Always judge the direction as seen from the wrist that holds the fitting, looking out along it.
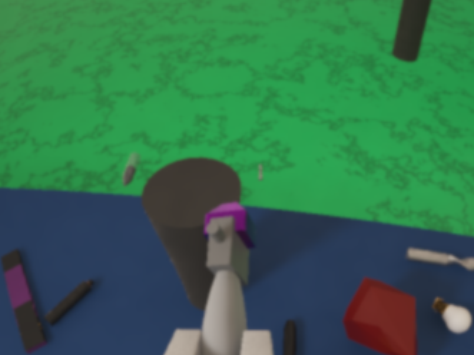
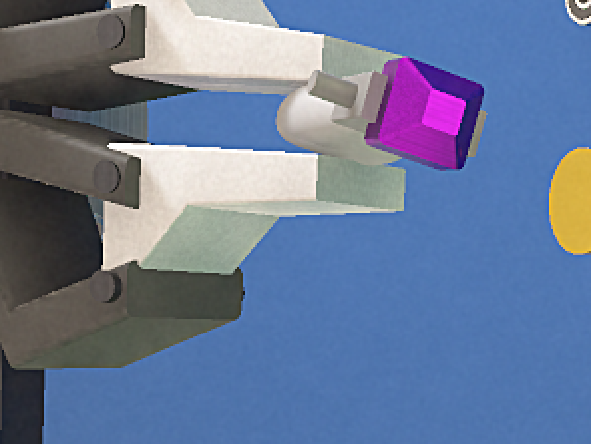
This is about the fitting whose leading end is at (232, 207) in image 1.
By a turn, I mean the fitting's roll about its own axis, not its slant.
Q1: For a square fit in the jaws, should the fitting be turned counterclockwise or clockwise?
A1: Clockwise
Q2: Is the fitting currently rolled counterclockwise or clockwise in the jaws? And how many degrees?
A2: Counterclockwise, 13°
